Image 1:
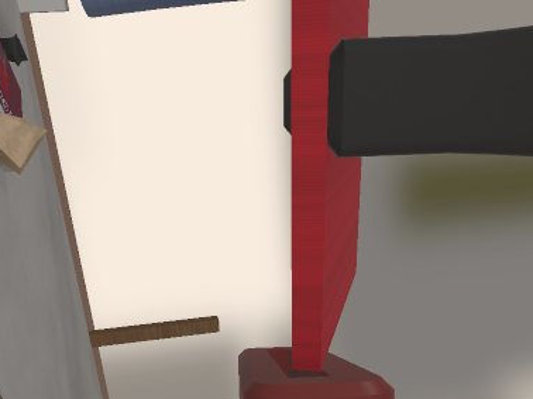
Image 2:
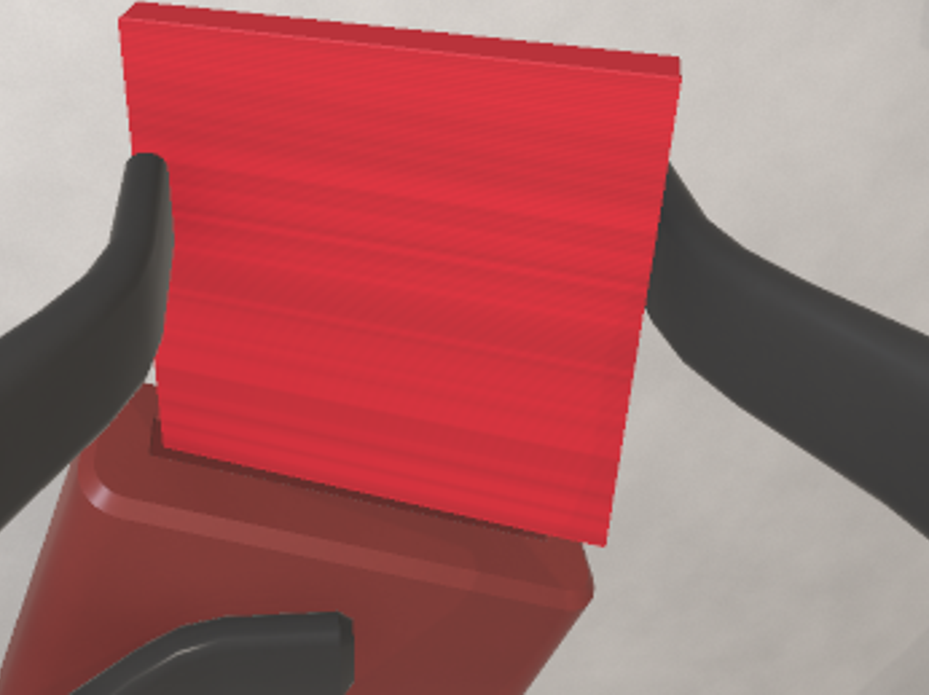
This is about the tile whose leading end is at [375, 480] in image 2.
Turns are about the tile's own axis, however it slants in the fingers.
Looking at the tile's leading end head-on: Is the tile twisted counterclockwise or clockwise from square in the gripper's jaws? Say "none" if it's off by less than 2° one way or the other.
Counterclockwise
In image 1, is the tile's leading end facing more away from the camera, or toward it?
Away
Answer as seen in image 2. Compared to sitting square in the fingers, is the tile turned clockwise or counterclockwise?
Clockwise
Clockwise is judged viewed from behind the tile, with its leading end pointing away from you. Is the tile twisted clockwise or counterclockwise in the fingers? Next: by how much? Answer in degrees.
Clockwise, 18°
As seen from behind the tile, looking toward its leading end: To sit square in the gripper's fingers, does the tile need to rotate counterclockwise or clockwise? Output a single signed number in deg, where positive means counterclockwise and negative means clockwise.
18
